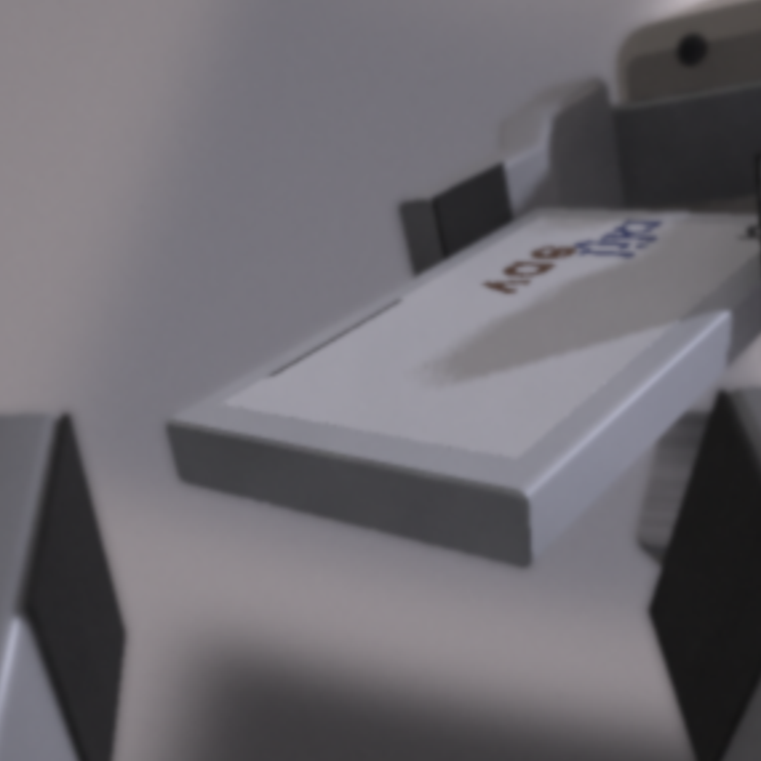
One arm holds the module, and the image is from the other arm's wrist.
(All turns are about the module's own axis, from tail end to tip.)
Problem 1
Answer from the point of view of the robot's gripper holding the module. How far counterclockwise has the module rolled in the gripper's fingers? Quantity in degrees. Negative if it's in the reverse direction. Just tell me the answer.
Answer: 7.6

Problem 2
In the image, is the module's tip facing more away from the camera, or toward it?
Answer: Toward

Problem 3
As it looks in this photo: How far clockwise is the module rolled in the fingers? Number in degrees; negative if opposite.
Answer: 7.6
